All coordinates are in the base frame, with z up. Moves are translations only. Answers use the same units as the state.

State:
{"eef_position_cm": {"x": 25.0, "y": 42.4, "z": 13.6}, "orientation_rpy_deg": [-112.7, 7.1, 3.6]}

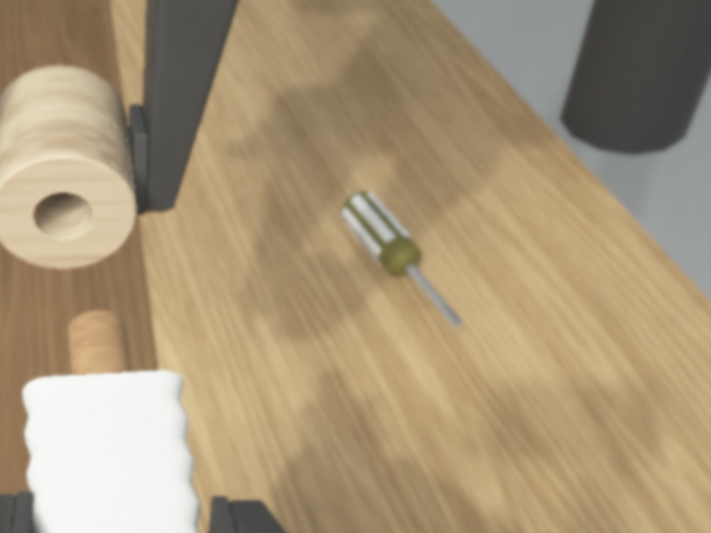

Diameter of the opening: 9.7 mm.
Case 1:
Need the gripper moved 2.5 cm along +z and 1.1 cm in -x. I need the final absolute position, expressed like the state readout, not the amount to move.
{"x": 23.9, "y": 42.4, "z": 16.1}
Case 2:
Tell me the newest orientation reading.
[-112.7, 7.1, 3.6]
